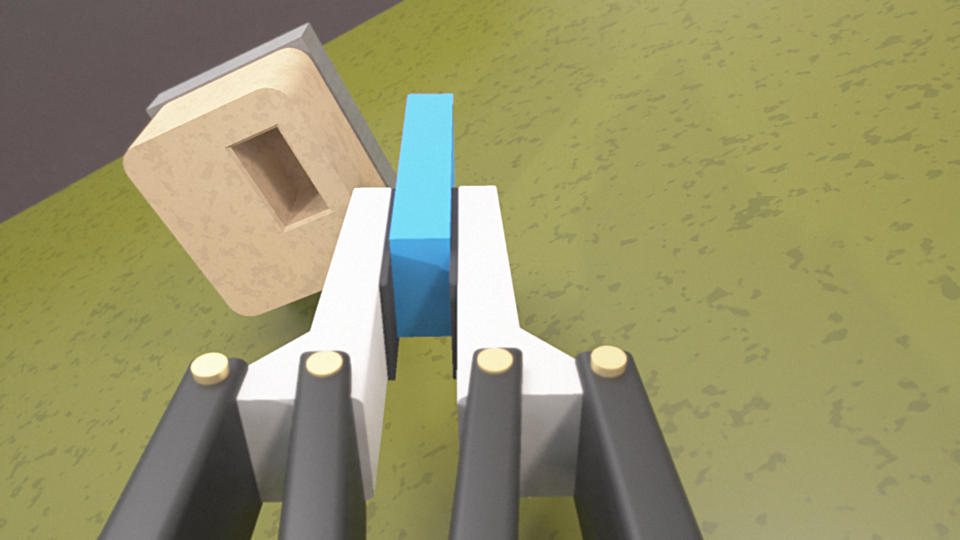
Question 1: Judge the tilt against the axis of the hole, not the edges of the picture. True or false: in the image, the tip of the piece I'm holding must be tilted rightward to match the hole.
True
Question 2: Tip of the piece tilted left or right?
Left
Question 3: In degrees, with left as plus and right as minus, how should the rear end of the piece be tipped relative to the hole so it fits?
+2°
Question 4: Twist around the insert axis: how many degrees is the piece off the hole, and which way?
24°, clockwise
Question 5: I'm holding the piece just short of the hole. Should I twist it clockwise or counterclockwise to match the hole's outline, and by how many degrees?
Counterclockwise, 24 degrees.
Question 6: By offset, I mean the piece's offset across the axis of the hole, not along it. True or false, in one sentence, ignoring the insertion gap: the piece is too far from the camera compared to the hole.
False, it is not too far from the camera.
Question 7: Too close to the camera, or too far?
Too close.
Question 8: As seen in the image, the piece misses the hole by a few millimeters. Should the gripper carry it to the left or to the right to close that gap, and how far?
To the left, 30 mm
